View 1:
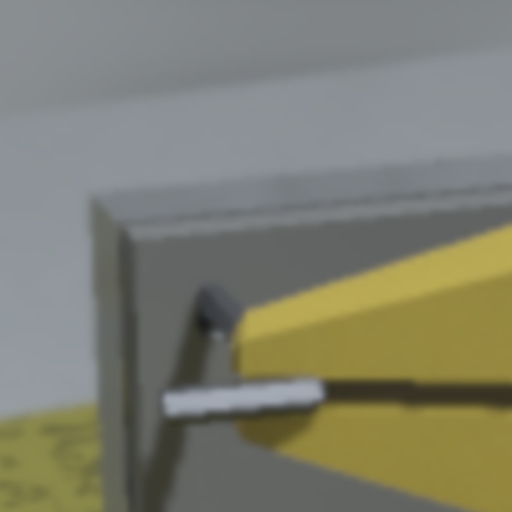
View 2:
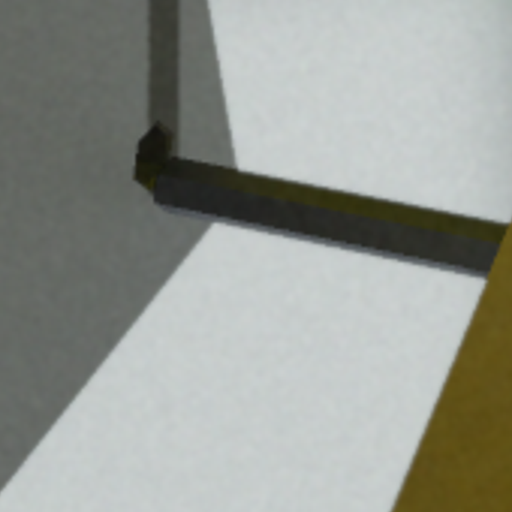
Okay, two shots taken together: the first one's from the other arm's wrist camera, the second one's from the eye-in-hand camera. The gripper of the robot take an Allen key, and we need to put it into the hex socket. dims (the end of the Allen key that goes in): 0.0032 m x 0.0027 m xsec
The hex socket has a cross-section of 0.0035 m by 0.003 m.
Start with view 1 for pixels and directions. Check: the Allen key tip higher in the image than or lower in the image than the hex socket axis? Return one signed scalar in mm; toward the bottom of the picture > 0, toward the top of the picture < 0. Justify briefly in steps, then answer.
Leading end at (210,297), hex socket at (213,320)
Gap along the axis ≈ 0.2 mm
Pushed straight in, it lands at (209,297)
Its miss has a component of 23.1 px toward the top of the picture
Scale that way ≈ 10.45 px/mm
Offset = 23.1 / 10.45 = 2.2 mm
Answer: -2.2
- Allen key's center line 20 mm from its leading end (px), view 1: (262,356)
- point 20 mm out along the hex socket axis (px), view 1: (271,380)
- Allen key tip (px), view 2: (166,183)
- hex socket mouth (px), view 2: (153,155)
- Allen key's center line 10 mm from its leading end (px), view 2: (331,217)
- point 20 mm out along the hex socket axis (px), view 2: (497,230)
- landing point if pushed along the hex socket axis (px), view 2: (163,183)
